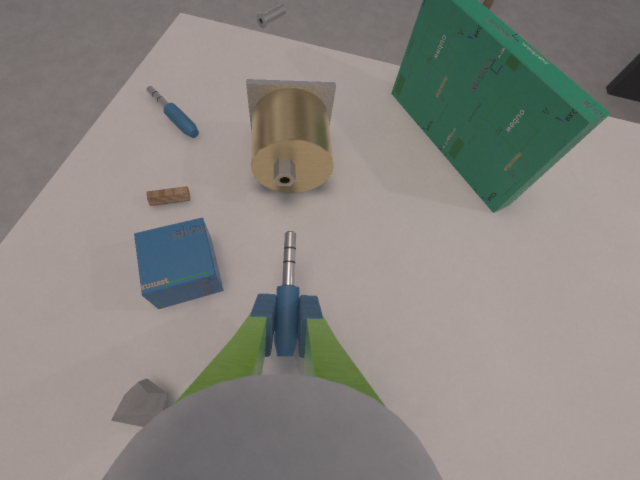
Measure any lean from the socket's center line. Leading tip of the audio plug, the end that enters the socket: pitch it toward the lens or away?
Away

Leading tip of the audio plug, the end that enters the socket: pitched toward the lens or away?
Toward the lens

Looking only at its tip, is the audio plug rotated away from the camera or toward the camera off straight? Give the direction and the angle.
Toward the camera, 9°

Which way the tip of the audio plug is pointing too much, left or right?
It points too much to the right.

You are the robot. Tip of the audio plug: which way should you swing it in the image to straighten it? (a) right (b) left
b

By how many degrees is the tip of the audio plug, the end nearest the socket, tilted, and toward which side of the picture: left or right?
4° to the right

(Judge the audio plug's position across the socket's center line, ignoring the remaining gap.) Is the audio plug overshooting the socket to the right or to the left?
right

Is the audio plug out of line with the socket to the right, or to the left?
right

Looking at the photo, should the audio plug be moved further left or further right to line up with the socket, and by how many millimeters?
Further left, 2.5 mm

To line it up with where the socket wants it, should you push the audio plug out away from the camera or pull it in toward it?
Push out

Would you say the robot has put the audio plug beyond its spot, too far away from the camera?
No
